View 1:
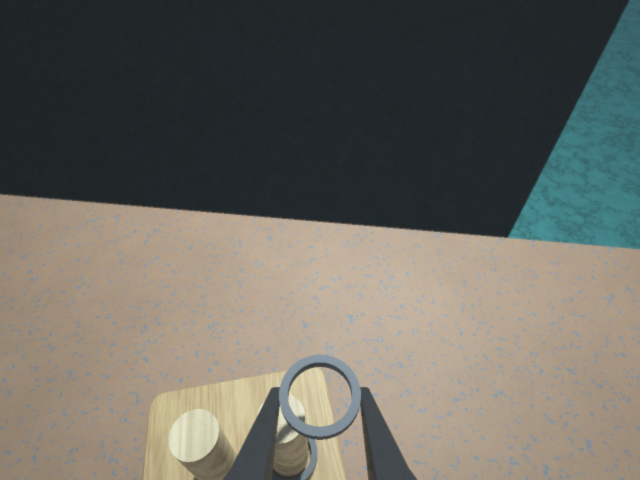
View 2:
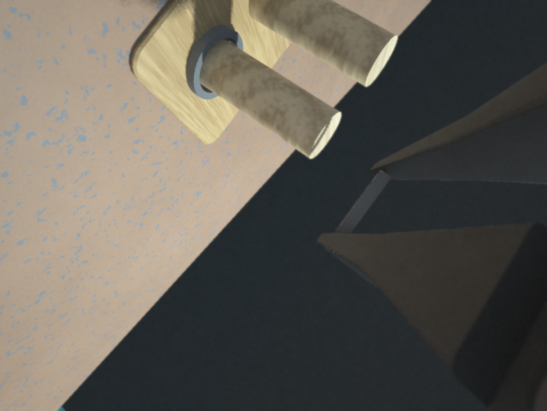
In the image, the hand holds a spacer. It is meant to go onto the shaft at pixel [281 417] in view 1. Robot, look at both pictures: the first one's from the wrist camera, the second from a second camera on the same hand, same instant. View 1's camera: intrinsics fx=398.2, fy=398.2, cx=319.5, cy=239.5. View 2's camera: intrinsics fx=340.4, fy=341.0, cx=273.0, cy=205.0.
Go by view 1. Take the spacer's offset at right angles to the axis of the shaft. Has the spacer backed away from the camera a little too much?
No
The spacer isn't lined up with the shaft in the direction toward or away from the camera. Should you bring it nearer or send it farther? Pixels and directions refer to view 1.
Farther
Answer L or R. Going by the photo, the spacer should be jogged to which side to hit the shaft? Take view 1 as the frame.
L
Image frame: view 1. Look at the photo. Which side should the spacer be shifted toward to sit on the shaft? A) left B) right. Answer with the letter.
A
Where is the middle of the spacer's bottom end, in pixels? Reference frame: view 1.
(320, 397)
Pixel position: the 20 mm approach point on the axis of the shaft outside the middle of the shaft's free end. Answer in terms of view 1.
(277, 399)
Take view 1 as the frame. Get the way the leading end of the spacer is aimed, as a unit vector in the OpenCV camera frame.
[0.01, 0.68, 0.74]
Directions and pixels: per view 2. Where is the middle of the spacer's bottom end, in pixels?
(354, 205)
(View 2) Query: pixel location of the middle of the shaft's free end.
(325, 136)
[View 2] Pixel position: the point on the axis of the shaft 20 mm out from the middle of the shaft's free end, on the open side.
(370, 165)
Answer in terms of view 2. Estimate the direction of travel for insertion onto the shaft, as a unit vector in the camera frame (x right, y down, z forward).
[-0.78, -0.58, 0.22]
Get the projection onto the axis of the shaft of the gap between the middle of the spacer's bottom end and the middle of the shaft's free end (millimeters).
24.2 mm
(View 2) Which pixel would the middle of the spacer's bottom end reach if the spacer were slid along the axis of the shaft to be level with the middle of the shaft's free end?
(299, 166)
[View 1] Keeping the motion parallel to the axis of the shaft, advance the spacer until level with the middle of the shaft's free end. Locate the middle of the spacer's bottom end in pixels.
(320, 419)
